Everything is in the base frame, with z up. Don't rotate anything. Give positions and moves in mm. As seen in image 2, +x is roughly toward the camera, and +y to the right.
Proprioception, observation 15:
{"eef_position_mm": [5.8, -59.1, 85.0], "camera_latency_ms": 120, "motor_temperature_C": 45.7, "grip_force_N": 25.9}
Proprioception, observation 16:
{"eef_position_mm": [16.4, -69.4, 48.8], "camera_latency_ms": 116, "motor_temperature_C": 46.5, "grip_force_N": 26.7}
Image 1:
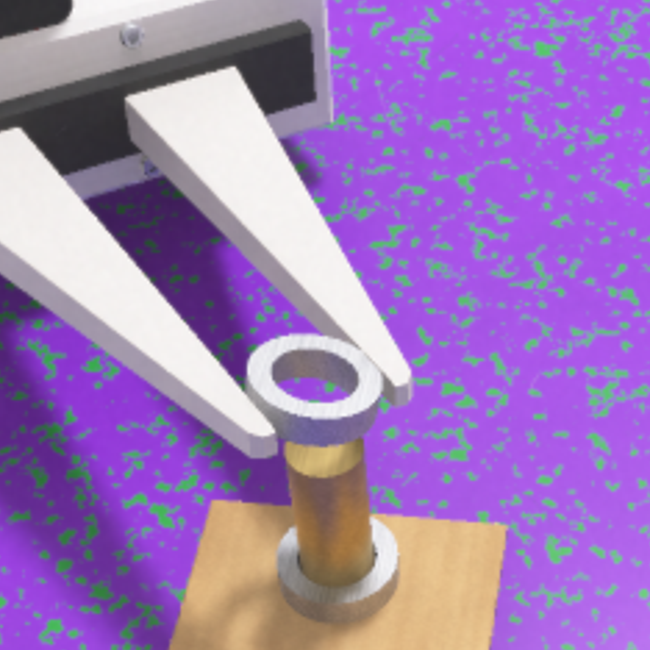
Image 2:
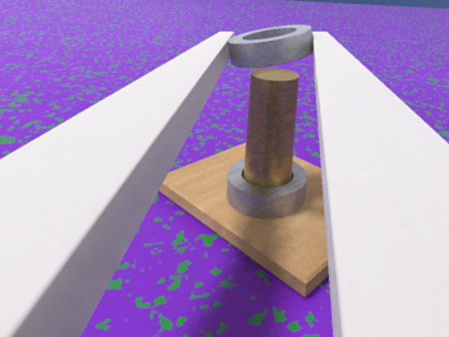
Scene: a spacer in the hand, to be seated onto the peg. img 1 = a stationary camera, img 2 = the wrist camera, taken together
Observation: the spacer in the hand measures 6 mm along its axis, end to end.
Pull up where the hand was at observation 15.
[5.8, -59.1, 85.0]
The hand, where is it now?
[16.4, -69.4, 48.8]
